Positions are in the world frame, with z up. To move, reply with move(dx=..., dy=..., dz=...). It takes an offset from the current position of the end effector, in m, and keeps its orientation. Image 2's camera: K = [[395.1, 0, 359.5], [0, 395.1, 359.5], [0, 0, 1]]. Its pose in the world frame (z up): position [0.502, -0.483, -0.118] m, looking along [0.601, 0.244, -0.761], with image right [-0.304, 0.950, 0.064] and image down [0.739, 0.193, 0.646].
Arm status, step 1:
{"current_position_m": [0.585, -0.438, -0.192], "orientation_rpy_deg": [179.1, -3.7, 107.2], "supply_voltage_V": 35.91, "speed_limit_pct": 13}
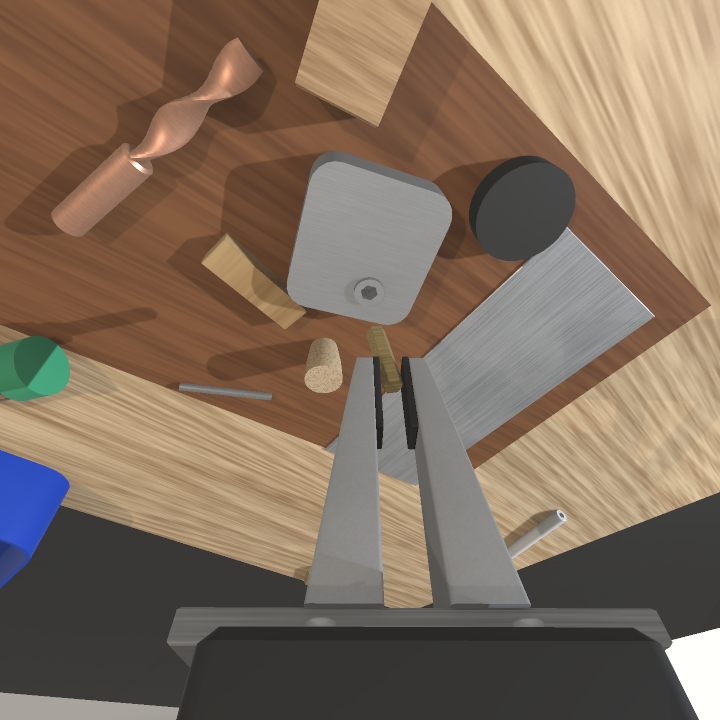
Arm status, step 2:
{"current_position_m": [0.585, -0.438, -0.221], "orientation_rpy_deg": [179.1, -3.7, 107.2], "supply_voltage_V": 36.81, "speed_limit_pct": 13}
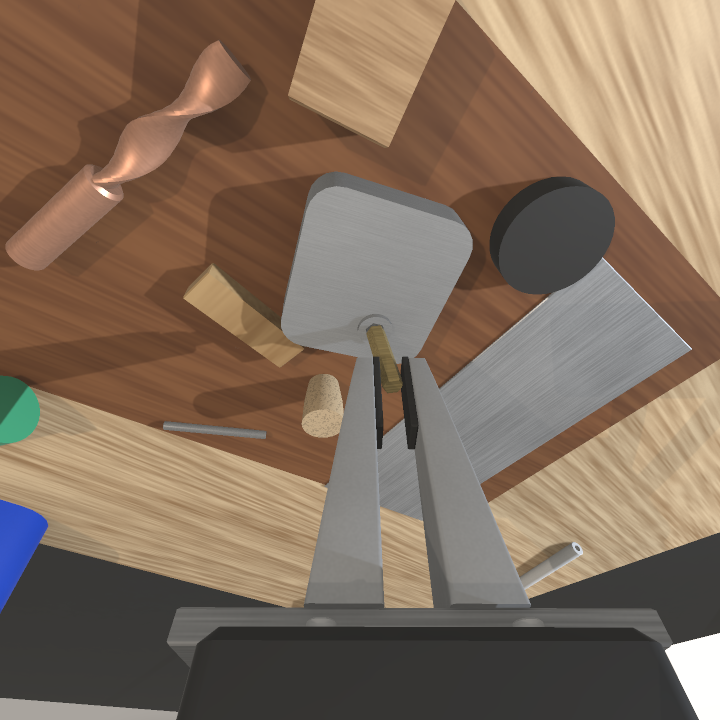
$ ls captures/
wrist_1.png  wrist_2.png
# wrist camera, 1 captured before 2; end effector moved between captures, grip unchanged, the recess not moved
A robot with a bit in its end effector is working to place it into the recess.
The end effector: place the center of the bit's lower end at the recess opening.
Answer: move(dx=0.000, dy=0.000, dz=-0.001)

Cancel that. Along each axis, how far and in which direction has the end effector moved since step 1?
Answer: [0.000, 0.000, -0.029]

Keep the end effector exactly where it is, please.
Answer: move(dx=0.000, dy=0.000, dz=0.000)
